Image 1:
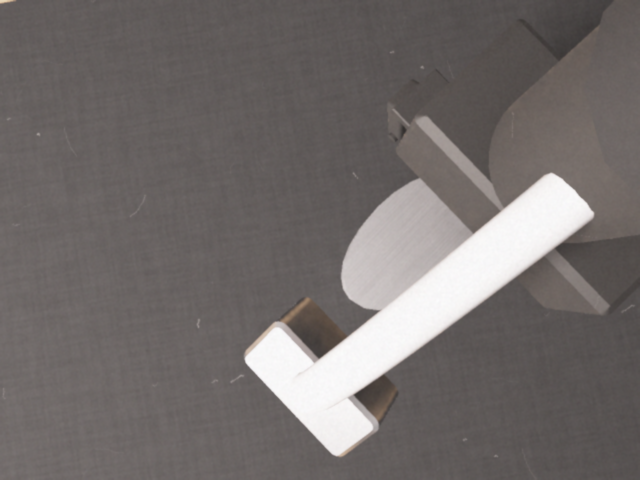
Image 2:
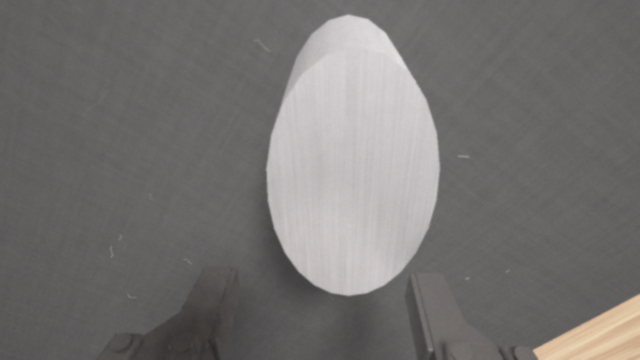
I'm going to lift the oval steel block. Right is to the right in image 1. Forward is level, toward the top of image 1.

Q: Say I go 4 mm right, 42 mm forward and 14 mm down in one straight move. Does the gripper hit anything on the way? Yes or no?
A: No
